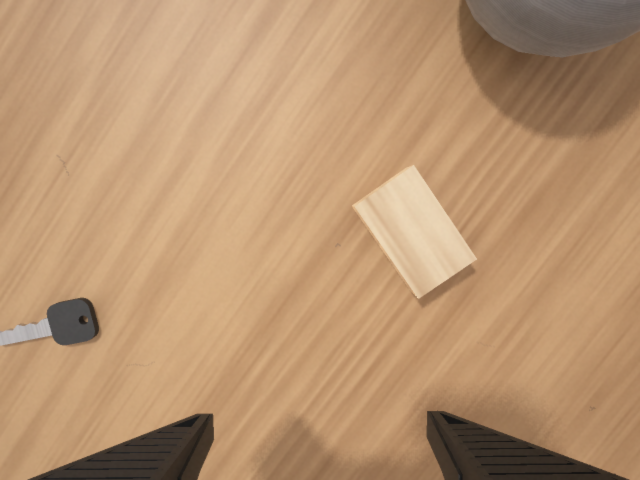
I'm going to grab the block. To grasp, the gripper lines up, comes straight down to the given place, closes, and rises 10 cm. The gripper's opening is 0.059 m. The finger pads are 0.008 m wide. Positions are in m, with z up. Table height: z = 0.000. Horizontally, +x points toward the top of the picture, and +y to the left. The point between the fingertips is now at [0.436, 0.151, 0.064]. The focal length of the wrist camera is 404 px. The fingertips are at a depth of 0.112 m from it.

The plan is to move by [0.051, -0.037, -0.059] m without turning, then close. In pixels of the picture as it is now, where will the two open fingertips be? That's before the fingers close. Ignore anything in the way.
[337, 228] and [481, 227]

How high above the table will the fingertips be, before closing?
0.005 m

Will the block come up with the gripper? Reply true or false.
true
